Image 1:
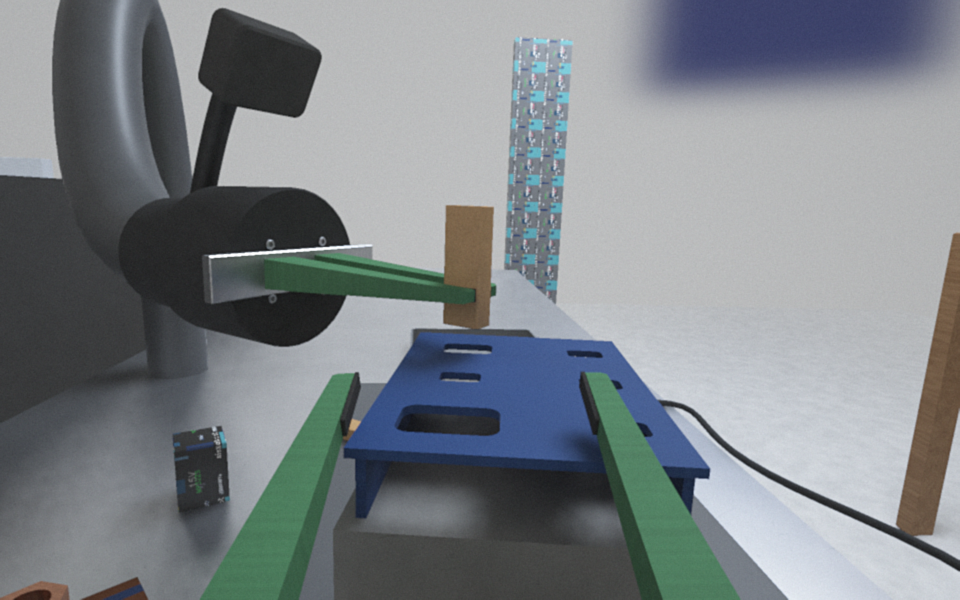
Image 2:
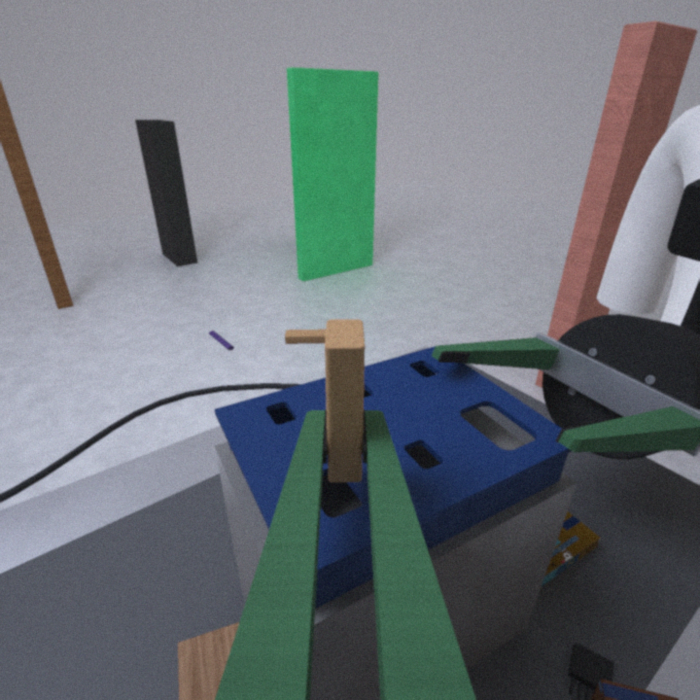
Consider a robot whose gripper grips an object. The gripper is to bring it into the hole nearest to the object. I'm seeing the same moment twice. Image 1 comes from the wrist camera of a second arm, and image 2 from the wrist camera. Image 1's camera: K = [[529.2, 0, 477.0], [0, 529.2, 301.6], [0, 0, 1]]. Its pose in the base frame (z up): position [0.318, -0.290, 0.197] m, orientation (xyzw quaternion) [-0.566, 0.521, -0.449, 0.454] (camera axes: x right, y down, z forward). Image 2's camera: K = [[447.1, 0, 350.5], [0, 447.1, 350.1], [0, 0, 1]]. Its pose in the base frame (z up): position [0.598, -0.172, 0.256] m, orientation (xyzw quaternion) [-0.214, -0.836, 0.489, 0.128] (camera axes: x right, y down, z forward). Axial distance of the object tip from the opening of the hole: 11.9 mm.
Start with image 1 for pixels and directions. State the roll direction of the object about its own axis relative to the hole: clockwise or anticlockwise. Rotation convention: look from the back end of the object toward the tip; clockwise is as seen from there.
Clockwise
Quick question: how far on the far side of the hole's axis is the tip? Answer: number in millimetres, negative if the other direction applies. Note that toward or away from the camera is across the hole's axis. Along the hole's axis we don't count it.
-4
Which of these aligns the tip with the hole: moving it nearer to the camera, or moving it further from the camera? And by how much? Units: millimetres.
Further, 4 mm
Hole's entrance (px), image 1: (467, 348)
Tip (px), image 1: (466, 324)
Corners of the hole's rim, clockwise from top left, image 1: (445, 343), (492, 345), (491, 354), (441, 351)
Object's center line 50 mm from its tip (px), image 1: (469, 208)
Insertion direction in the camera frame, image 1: [-0.03, 0.98, 0.18]
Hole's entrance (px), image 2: (333, 490)
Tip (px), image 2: (345, 463)
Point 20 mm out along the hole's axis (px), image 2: (332, 447)
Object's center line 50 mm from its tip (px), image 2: (344, 335)
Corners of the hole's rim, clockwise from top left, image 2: (302, 477), (337, 464), (367, 503), (328, 520)
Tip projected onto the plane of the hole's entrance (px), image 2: (345, 487)
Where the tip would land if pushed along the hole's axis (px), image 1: (465, 350)
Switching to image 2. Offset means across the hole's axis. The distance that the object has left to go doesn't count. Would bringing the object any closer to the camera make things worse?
No
